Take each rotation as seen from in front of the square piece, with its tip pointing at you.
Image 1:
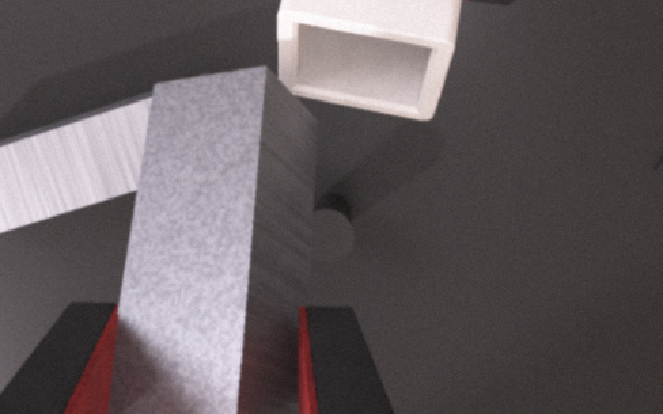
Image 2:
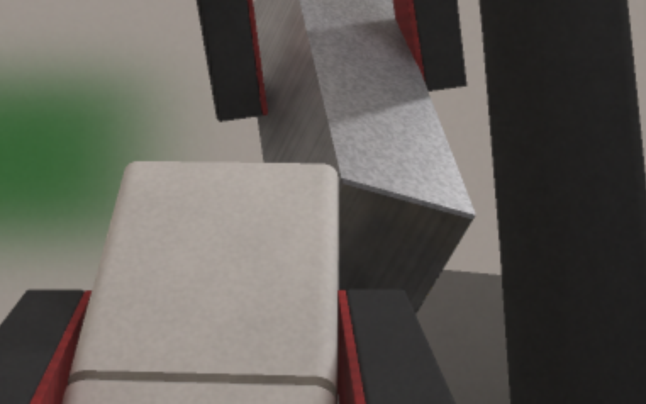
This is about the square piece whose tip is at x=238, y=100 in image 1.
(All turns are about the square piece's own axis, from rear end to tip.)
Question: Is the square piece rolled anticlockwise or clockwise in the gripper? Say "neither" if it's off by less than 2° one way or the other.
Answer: Clockwise
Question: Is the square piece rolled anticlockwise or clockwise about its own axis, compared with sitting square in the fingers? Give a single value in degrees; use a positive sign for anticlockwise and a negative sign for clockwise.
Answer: -26
